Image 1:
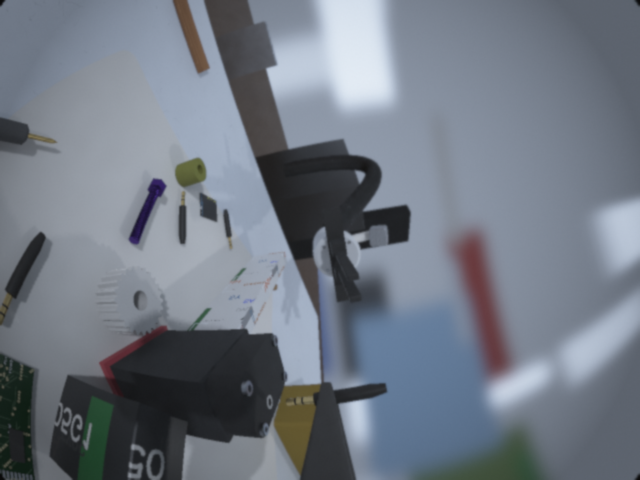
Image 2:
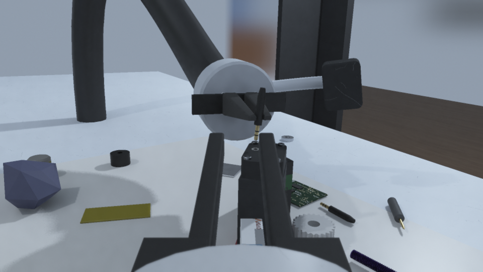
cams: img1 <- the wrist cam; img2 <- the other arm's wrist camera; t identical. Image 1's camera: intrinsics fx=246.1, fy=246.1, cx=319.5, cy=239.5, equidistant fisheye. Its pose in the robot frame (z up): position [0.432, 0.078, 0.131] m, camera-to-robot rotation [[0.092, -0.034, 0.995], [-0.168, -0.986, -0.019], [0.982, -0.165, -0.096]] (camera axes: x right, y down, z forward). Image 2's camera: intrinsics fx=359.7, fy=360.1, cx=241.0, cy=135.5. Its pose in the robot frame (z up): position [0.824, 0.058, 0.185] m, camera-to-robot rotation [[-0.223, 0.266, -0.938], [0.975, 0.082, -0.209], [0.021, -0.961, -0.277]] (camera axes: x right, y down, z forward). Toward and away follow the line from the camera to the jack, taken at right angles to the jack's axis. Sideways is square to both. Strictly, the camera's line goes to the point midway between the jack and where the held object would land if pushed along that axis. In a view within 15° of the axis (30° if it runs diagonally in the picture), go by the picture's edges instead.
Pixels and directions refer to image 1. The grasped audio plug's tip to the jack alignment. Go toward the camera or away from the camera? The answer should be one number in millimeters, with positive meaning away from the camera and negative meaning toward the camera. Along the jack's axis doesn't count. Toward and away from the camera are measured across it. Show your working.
Image 1: tip at (286, 402), jack at (269, 402)
Image 2: tip at (255, 140), jack at (255, 149)
Let g be the gap along the axis, d the offset away from image 1's camera, and s the offset downward in image 1
s ≈ 0.0 mm
In image 1 it looks 7.9 mm out along the axis: 0.93 g + 0.36 d = 7.9
In image 2 it looks -0.1 mm across the axis (right is positive): -0.75 d - 0.66 s = -0.1
Solving: g = 8.4 mm, d = 0.1 mm
Final answer: -0.1
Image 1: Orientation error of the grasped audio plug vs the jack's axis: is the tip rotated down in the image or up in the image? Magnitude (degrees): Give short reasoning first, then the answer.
Tip at (286, 402)
30 mm back along its center line: (350, 394)
If it were straight, that would be at (351, 397)
The difference has a component of 3.0 px up in the image
At about 2.1 px/mm, that's 3.0 / 2.1 = 1.4 mm
Its back end leans asin(1.4 / 30) = 3° that way, so its tip points down in the image
Final answer: Down, 3°
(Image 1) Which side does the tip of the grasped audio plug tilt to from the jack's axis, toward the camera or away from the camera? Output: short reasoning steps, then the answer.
If it were straight, the grasped audio plug would be seen about 73° from end-on
It's seen about 68° from end-on
Its back end leans 73 - 68 = 5° toward the camera, so its tip points away from the camera
Final answer: Away
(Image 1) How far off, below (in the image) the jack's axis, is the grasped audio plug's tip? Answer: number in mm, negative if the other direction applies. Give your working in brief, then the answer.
Tip at (286, 402), jack at (269, 402)
Gap along the axis ≈ 8.4 mm
Pushed straight in, it lands at (269, 402)
Its miss has a component of 0.0 px up in the image
Scale that way ≈ 1.96 px/mm
Offset = 0.0 / 1.96 = 0.0 mm
Final answer: 0.0
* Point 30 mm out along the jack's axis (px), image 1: (332, 399)
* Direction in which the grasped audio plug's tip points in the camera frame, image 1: [-0.96, 0.25, 0.14]
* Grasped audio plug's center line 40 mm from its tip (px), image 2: (261, 95)
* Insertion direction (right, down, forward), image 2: [-0.02, 0.96, 0.28]
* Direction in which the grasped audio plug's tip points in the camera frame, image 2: [-0.12, 0.96, 0.26]
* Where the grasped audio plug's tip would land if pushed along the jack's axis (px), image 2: (255, 149)
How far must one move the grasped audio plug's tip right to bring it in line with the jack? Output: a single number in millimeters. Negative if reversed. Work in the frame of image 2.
0.1
